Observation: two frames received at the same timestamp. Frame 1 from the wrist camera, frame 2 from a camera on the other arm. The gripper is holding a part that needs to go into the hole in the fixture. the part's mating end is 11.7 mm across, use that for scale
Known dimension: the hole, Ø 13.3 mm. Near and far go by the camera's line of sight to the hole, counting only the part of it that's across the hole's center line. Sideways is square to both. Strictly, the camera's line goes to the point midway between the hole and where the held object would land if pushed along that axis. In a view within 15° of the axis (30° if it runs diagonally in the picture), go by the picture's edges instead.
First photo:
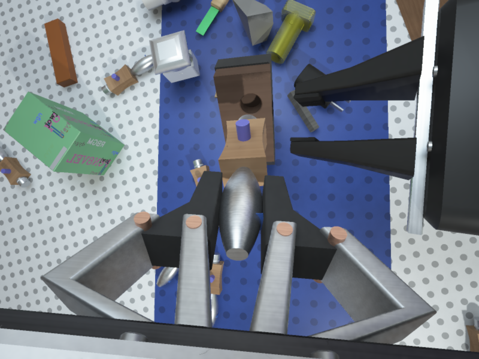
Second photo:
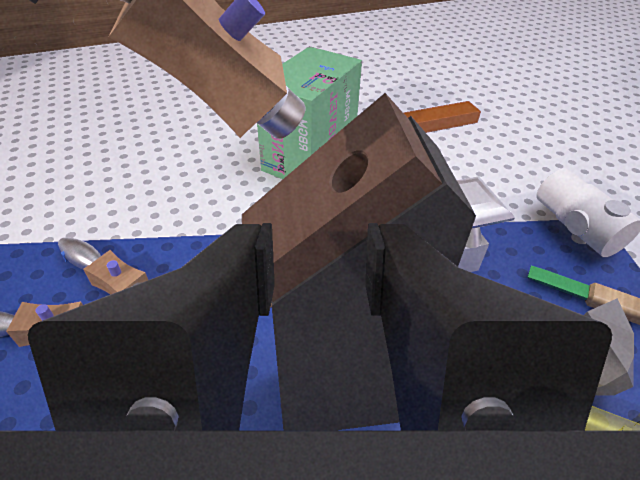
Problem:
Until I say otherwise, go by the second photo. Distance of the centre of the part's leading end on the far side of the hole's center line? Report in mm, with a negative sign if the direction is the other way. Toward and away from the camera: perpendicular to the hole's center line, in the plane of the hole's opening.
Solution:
0.8

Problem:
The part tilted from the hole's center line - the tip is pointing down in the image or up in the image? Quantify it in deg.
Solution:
0°
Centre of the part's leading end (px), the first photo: (247, 123)
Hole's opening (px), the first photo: (250, 104)
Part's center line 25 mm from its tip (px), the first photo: (245, 149)
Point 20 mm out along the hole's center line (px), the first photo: (249, 120)
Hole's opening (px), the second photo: (348, 171)
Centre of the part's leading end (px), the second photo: (289, 120)
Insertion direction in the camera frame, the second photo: [0.66, 0.46, 0.59]
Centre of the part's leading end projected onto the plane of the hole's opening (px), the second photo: (346, 170)
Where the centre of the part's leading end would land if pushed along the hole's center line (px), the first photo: (249, 105)
